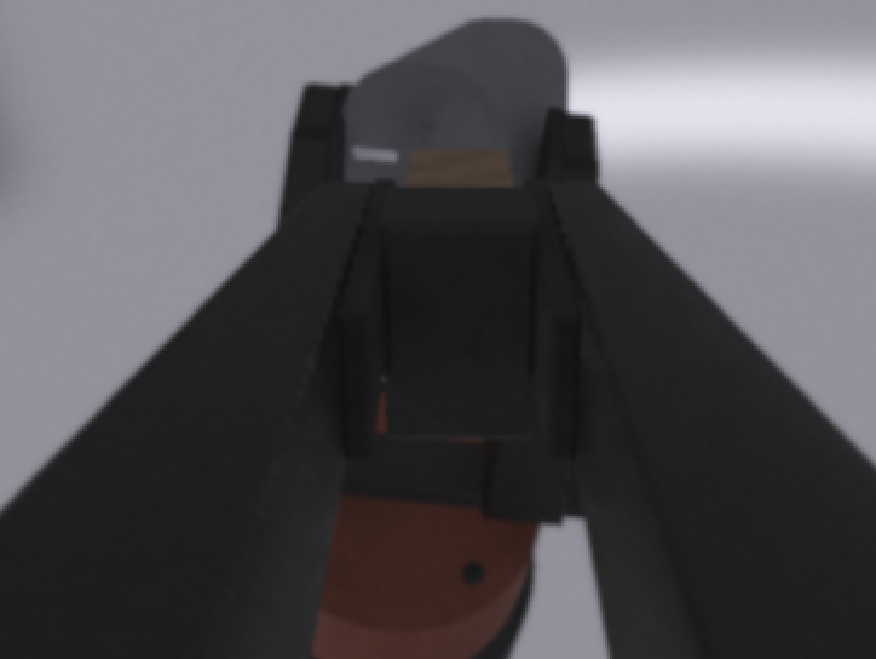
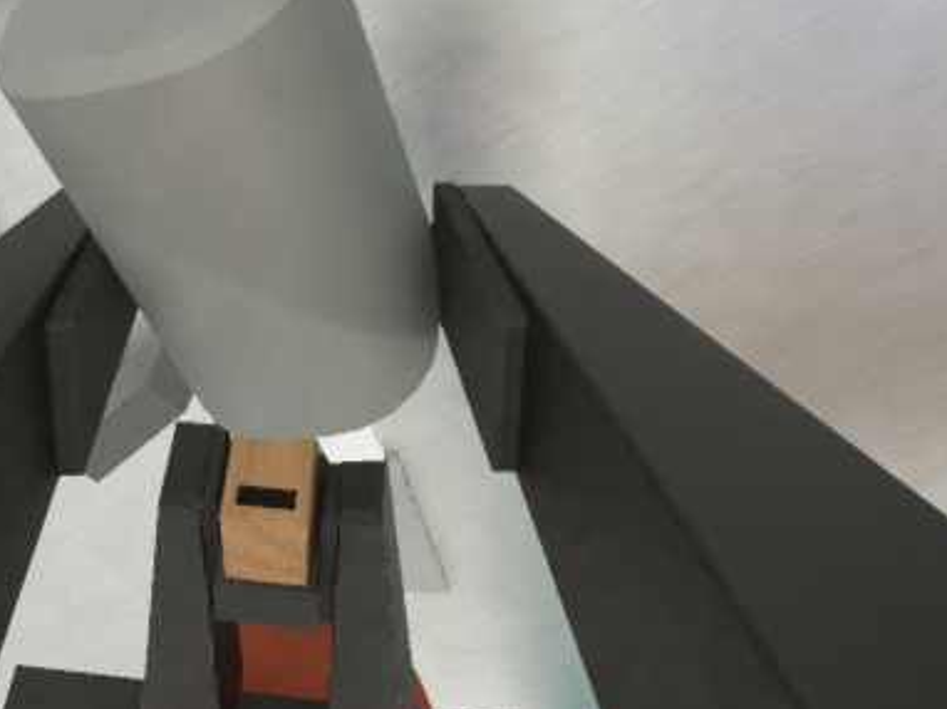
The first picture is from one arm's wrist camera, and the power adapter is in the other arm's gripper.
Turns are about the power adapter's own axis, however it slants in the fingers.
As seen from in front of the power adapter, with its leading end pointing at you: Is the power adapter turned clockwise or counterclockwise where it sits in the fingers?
counterclockwise
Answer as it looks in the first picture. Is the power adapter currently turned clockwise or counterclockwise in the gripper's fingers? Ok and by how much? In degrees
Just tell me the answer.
counterclockwise, 9°
